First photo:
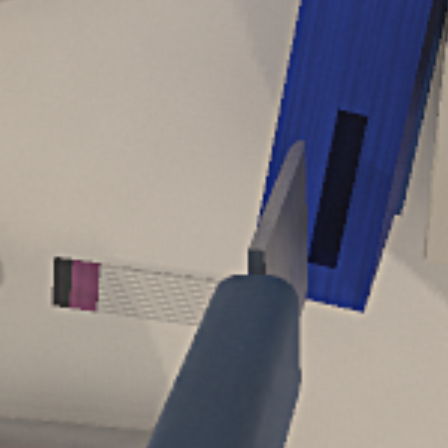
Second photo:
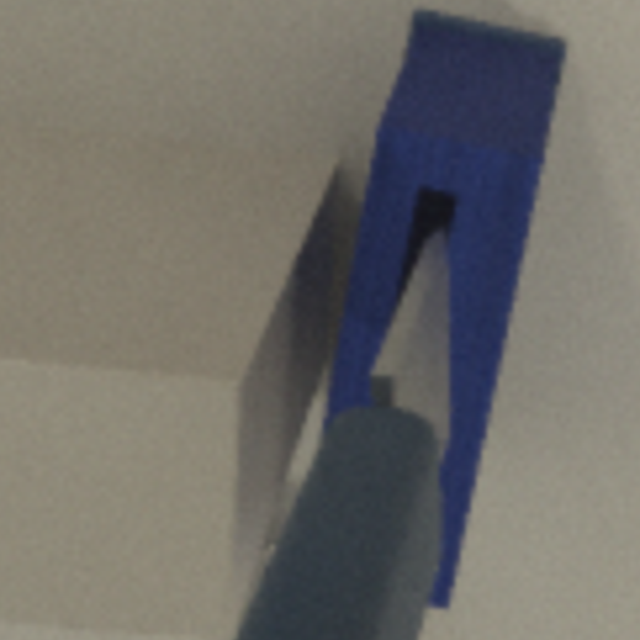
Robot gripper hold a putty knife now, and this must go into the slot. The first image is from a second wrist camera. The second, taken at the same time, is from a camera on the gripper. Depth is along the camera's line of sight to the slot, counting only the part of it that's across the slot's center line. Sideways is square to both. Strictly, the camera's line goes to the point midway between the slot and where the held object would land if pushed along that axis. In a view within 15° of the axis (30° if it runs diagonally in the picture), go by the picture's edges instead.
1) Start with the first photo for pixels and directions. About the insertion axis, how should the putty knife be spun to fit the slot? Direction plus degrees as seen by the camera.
CW 12°
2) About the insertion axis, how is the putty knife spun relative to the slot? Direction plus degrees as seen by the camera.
CCW 12°
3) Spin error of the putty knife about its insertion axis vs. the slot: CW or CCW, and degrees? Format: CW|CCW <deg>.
CCW 12
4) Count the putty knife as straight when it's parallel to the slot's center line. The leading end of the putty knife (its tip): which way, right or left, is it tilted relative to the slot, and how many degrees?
Left, 2°
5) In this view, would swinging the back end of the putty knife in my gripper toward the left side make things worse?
No
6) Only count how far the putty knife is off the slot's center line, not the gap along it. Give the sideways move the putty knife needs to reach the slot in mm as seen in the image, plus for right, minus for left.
+3.9 mm
